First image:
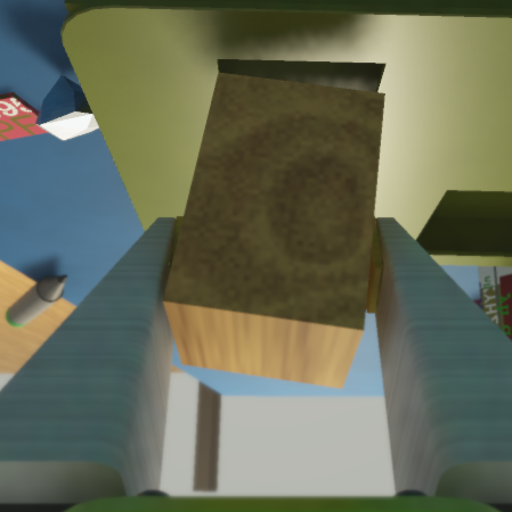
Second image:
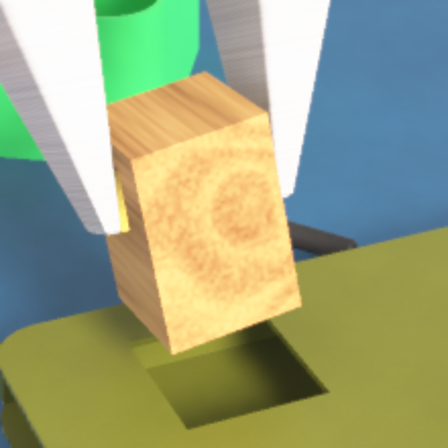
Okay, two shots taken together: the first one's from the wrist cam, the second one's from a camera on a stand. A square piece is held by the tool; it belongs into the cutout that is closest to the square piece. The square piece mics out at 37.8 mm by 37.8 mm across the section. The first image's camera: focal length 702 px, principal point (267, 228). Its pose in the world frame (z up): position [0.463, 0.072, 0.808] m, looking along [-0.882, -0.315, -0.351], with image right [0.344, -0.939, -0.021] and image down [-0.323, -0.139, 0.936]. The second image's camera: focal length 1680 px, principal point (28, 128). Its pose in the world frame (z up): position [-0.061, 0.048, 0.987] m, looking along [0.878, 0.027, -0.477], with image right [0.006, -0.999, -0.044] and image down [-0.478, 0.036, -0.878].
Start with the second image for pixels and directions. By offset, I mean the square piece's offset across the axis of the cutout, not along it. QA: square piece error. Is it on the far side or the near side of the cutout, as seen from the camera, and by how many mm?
Far side, 9.8 mm
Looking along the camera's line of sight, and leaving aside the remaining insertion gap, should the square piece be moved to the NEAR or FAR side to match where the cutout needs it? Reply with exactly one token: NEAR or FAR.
NEAR
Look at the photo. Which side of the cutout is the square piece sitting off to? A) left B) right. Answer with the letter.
A
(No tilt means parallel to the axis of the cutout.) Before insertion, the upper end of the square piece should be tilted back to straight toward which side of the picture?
Right
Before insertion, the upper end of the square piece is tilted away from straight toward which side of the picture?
Left
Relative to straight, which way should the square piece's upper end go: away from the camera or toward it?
Its upper end should go toward the camera.
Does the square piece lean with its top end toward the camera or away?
away
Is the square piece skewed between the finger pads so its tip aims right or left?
Right
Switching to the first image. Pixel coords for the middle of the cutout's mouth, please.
(297, 104)
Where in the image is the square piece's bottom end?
(297, 133)
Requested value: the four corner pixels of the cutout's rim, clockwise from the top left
(217, 58), (386, 63), (362, 142), (224, 138)
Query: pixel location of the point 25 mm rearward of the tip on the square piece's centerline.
(283, 219)
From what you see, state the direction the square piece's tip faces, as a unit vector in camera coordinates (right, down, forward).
[0.15, -0.86, 0.48]
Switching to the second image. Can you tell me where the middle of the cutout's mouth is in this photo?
(226, 367)
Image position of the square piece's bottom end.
(207, 301)
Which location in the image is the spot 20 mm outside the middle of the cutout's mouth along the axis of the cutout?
(227, 306)
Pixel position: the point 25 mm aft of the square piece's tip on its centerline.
(191, 220)
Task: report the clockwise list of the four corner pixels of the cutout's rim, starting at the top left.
(127, 342), (261, 310), (330, 392), (187, 429)
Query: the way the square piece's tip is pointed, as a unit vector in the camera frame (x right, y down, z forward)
[0.21, 0.90, 0.38]
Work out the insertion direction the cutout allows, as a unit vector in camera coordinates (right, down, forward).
[0.04, 0.88, 0.48]
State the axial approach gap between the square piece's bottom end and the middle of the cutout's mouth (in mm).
14.7
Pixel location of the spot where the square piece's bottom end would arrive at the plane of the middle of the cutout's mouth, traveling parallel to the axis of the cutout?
(207, 345)
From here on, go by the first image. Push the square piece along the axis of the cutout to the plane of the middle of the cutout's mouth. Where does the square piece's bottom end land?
(297, 82)
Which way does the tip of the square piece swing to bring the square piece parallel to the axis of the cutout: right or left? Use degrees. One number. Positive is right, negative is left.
-7
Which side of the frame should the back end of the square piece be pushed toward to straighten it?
Right
